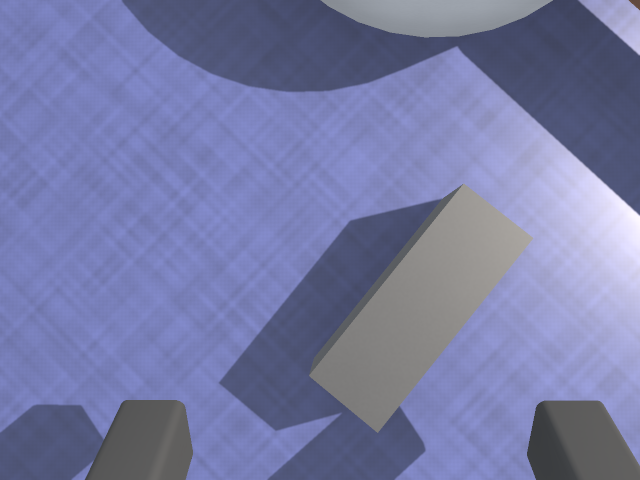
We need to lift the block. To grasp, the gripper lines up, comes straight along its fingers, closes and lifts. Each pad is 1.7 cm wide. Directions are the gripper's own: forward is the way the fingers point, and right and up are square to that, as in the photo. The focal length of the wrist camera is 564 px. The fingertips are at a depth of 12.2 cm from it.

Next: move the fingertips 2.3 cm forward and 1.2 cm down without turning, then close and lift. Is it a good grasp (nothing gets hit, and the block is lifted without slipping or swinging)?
No

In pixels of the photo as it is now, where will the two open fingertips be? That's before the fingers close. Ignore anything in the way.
(218, 391) and (497, 391)

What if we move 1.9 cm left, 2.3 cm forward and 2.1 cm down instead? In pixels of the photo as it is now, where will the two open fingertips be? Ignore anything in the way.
(153, 419) and (421, 420)

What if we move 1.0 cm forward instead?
(201, 392) and (515, 392)

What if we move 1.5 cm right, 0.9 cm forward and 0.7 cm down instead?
(268, 416) and (579, 417)
